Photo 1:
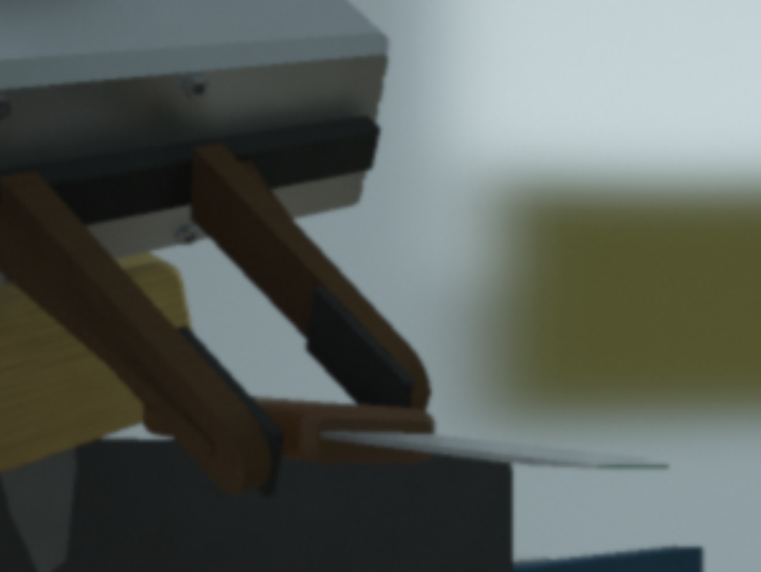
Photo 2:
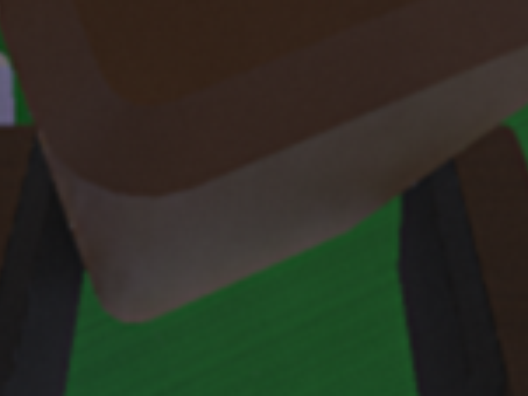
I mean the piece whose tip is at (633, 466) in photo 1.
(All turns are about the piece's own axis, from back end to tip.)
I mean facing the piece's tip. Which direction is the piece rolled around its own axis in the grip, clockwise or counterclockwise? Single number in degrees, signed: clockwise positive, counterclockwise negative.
23
